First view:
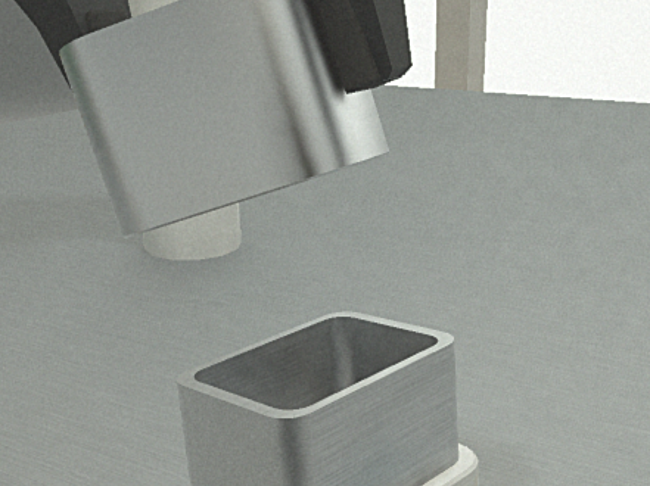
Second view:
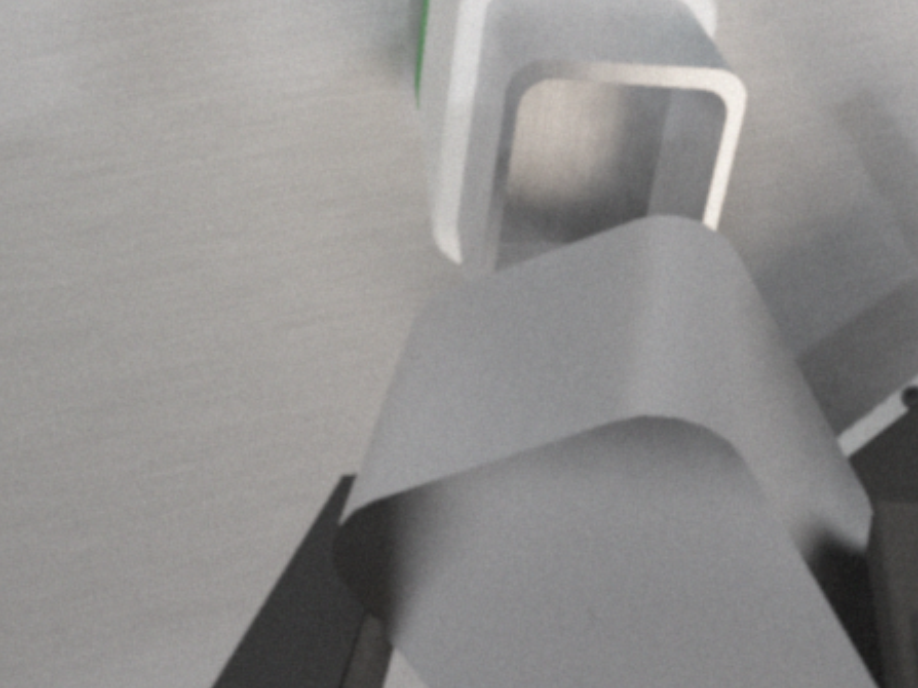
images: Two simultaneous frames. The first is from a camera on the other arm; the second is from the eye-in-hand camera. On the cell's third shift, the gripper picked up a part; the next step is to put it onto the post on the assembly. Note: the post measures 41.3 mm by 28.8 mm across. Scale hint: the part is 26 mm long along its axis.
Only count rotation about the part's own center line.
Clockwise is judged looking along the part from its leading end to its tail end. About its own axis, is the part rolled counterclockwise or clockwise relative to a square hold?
clockwise
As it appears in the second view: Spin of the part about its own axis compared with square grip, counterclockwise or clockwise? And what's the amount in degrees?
counterclockwise, 28°
